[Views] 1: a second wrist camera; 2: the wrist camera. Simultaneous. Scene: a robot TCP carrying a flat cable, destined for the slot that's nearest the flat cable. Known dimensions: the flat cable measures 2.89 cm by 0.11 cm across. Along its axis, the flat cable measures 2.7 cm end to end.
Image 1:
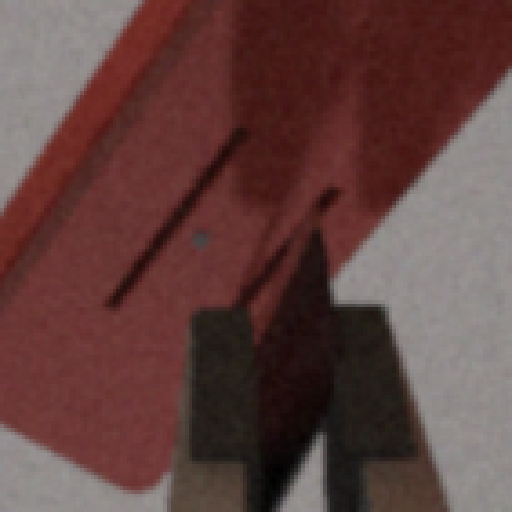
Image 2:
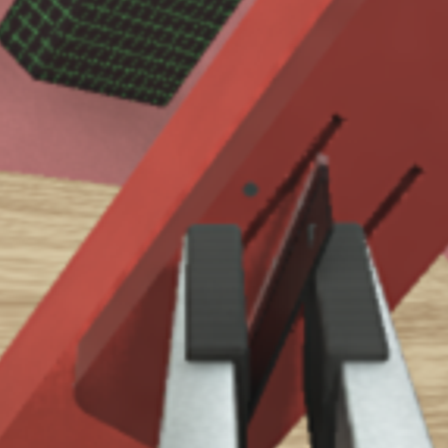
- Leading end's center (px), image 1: (265, 308)
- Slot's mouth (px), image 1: (264, 276)
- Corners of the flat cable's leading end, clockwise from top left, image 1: (308, 207), (317, 210), (227, 399), (218, 397)
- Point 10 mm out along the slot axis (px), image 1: (263, 322)
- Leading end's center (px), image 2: (280, 255)
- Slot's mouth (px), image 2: (274, 203)
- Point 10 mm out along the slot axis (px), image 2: (281, 236)
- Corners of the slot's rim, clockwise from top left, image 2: (335, 115), (344, 121), (216, 286), (207, 280)
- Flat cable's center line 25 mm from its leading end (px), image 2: (280, 336)
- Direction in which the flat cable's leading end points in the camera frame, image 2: [0.10, -0.33, 0.94]
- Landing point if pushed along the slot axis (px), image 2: (272, 219)
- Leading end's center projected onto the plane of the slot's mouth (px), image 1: (266, 259)
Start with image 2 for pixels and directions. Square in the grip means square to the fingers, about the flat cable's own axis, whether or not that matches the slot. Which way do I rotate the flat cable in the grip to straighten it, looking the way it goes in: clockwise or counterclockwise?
counterclockwise
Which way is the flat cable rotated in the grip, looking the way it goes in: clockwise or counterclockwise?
clockwise
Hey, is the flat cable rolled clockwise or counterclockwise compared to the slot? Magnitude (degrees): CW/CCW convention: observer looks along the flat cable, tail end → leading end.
Counterclockwise, 14°
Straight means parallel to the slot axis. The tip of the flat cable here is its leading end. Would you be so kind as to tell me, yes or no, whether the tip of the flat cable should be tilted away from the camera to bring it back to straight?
No
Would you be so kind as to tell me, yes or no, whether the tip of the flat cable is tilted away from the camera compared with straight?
Yes
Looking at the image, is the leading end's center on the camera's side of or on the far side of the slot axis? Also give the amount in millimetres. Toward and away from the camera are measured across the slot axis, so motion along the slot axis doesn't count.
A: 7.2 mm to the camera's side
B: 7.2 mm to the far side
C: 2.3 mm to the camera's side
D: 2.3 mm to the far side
D
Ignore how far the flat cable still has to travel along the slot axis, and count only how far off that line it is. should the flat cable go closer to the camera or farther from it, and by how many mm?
closer to the camera, 2.3 mm
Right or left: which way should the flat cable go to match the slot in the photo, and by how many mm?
Right, 0.8 mm
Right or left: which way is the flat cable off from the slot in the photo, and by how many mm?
Left, 0.8 mm
